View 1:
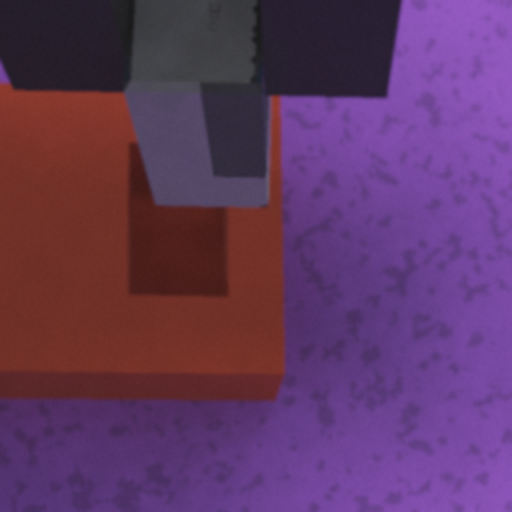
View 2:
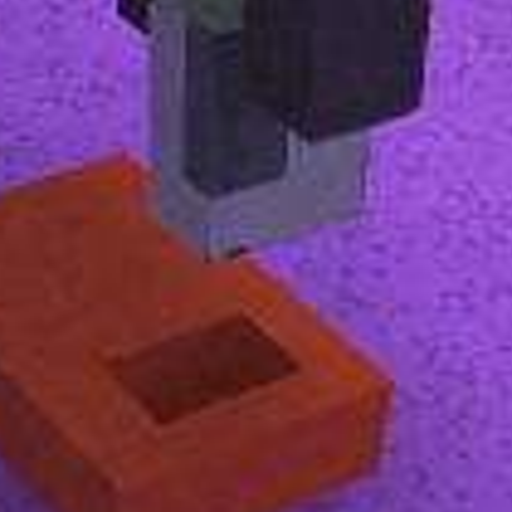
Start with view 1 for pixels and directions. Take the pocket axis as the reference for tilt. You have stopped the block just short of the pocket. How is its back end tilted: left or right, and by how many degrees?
Left, 5.9°
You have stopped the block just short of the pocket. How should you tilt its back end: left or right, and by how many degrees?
Right, 5.9°
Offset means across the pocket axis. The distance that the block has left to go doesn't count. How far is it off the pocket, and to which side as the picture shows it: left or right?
4 mm to the right
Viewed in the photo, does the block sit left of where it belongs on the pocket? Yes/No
No
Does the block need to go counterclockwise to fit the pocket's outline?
Yes
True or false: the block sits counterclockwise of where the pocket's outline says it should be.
False.
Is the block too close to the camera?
No.
